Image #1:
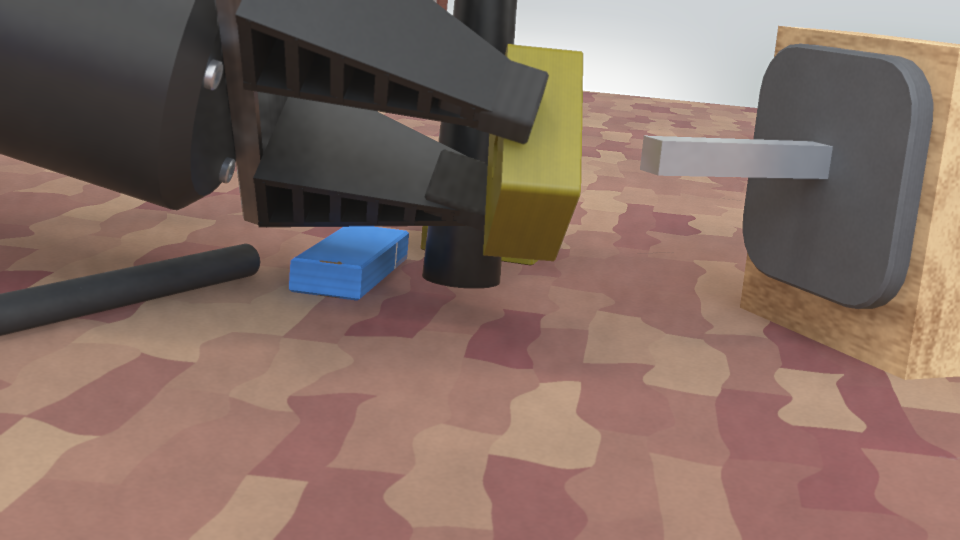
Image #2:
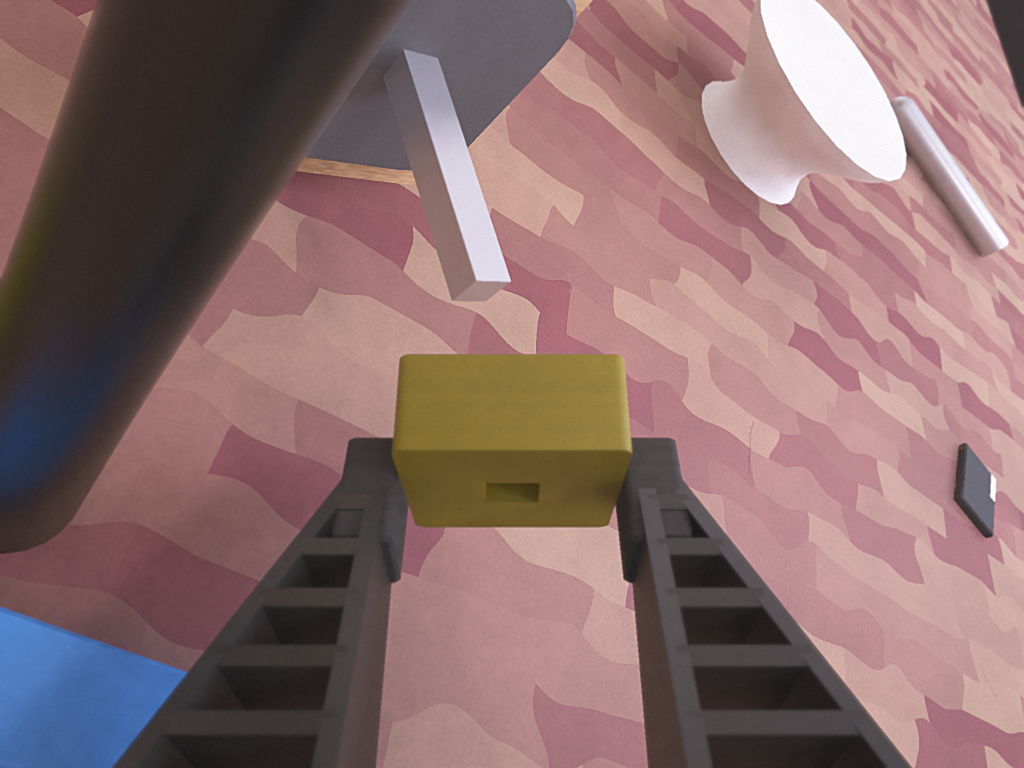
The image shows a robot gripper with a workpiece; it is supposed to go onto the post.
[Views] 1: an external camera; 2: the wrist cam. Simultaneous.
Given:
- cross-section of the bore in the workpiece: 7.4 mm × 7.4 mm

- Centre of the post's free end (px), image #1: (650, 155)
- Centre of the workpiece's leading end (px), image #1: (568, 159)
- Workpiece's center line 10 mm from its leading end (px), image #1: (514, 154)
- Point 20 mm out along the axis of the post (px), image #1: (557, 152)
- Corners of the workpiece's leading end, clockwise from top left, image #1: (584, 48), (581, 194), (554, 264), (558, 129)
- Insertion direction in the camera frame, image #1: [0.90, -0.01, 0.43]
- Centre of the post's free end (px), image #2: (481, 291)
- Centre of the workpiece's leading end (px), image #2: (512, 404)
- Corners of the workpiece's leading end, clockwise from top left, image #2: (398, 352), (625, 352), (602, 445), (421, 445)
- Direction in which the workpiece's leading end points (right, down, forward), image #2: [0.00, -0.88, 0.48]
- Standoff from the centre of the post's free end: 17.5 mm
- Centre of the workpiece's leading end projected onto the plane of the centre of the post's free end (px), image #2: (477, 294)
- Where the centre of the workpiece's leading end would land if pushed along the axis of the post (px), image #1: (650, 161)
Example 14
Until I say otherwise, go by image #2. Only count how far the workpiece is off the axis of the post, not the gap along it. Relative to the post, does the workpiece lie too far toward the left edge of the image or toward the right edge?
It lies too far toward the left edge.
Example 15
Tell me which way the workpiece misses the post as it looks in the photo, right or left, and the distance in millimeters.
Left, 0.7 millimeters
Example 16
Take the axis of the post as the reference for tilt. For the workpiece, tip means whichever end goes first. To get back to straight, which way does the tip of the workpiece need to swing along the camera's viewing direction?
Toward the camera
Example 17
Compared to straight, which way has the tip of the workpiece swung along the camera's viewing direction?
Away from the camera
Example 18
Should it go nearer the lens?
Yes
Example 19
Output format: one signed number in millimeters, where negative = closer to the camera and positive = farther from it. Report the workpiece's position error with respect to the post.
0.9
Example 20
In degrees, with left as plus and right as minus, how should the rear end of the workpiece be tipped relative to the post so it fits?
-15.5°
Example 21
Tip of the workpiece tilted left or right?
Right
